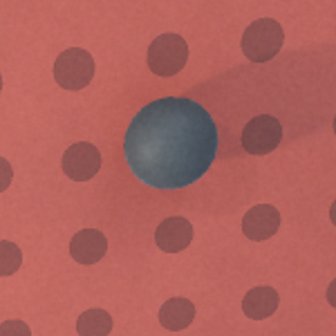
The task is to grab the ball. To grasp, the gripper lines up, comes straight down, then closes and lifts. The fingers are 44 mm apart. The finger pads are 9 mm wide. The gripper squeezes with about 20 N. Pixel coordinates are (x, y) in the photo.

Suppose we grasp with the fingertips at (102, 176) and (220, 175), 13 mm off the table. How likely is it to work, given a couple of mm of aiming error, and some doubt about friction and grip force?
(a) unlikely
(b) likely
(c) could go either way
c
